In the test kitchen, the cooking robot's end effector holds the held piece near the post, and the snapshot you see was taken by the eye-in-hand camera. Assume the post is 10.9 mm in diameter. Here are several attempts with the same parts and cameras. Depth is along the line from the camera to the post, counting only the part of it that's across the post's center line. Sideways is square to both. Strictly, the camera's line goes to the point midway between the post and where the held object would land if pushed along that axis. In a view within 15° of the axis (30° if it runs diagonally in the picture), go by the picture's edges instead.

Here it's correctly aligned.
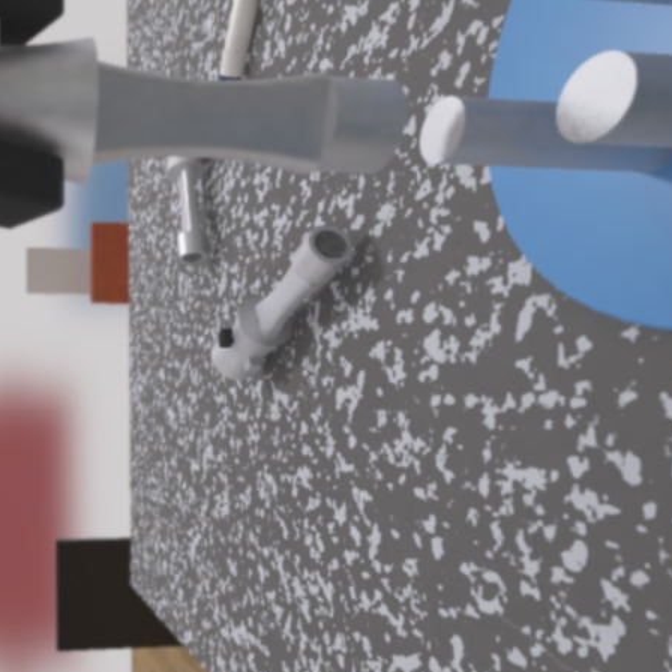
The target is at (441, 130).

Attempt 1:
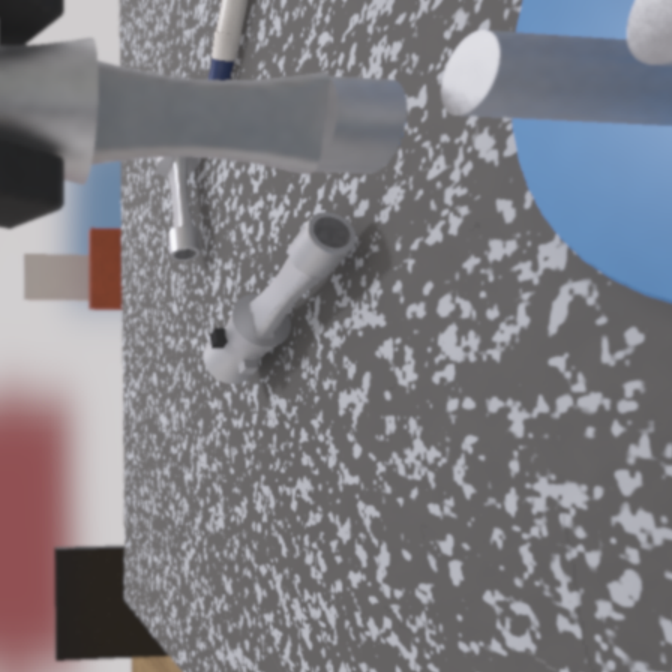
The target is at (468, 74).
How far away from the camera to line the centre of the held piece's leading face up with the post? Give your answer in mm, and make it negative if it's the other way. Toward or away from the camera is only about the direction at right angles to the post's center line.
-17.1
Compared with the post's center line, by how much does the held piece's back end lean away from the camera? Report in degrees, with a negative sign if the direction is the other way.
0
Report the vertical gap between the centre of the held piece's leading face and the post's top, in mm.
1.0 mm

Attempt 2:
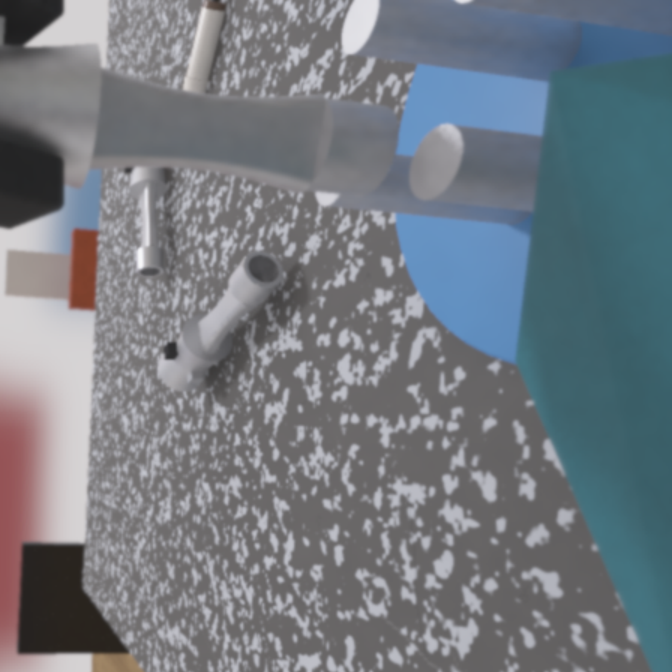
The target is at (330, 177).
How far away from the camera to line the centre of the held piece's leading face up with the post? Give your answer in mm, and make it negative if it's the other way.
11.4
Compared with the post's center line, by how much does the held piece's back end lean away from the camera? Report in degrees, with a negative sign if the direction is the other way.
0
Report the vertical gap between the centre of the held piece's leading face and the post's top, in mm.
0.2 mm

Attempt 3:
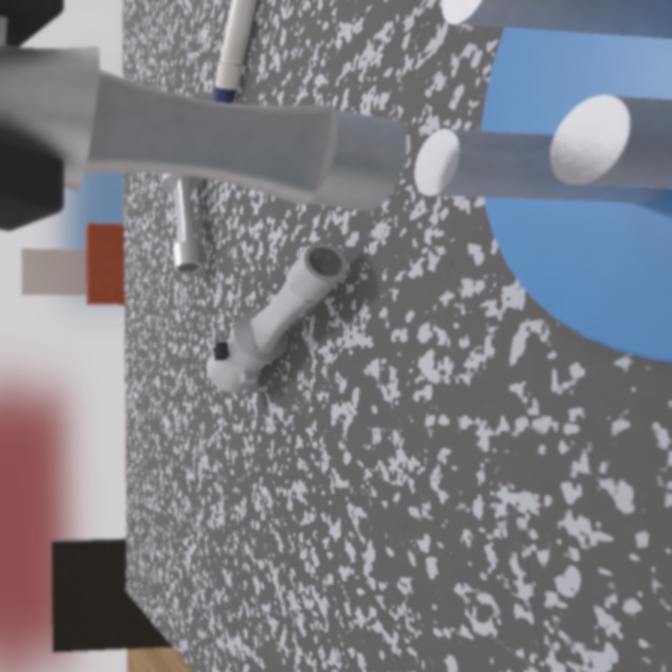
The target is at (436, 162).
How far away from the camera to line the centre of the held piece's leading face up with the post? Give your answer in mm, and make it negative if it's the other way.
1.2
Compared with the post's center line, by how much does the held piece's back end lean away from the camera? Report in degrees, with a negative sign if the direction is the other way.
3
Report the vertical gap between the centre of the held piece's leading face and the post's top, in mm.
11.1 mm

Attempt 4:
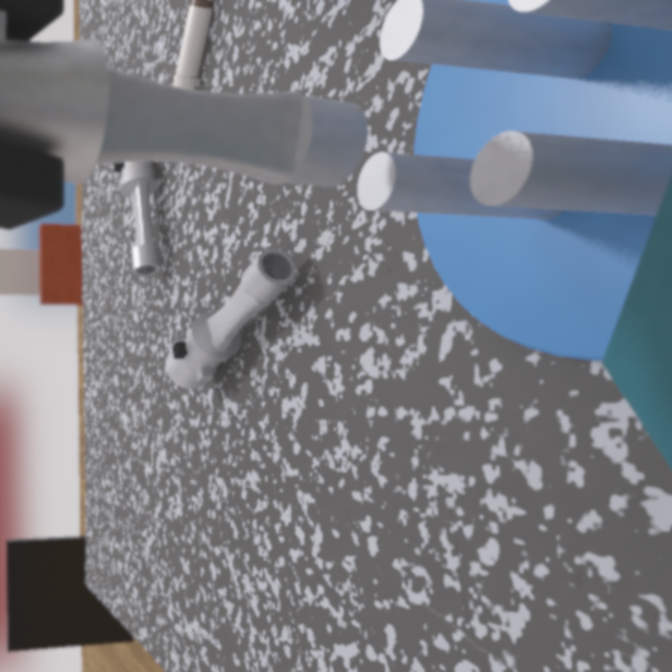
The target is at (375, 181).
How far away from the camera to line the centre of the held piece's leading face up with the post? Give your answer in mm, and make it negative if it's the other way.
1.2
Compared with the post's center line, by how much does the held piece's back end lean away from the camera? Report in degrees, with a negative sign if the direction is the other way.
-6
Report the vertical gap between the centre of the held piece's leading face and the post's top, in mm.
10.4 mm

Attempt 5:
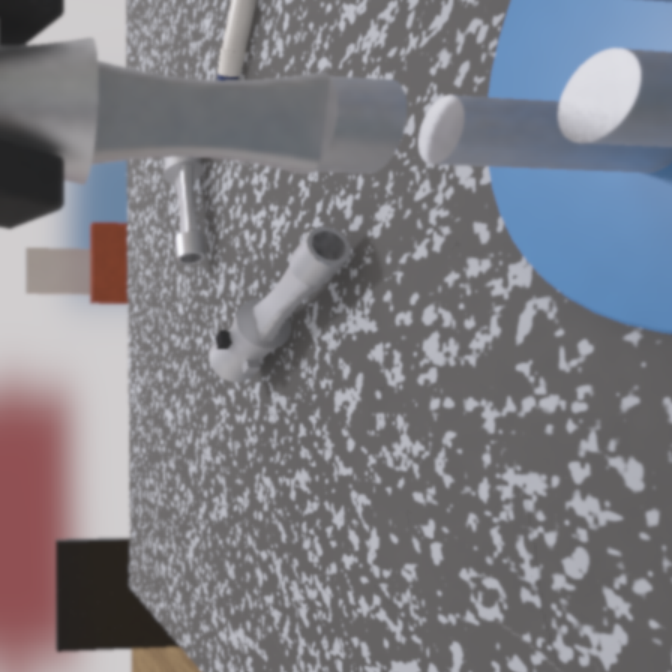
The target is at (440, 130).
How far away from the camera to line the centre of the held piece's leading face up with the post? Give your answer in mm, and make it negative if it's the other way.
-2.3
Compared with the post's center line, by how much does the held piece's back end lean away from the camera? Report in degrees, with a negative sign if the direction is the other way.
0
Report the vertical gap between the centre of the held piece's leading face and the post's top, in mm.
9.6 mm

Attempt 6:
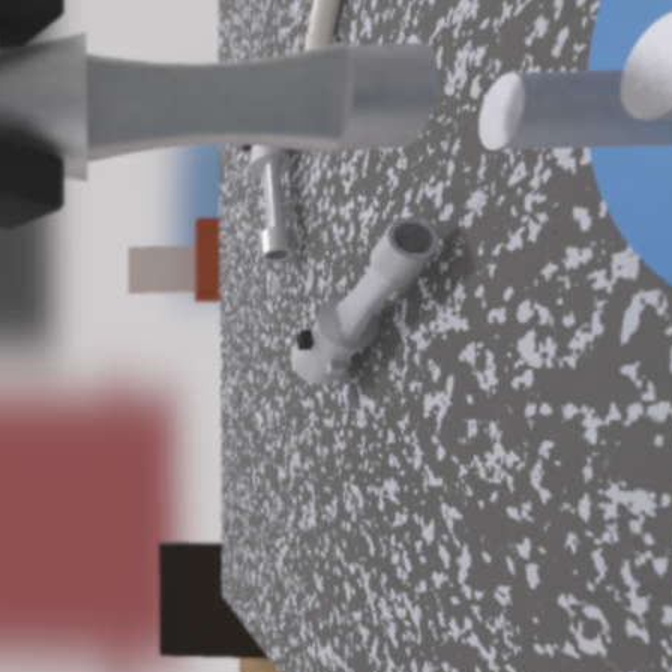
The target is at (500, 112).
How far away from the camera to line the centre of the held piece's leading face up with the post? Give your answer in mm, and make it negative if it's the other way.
-1.3
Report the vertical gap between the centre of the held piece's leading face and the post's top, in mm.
13.0 mm
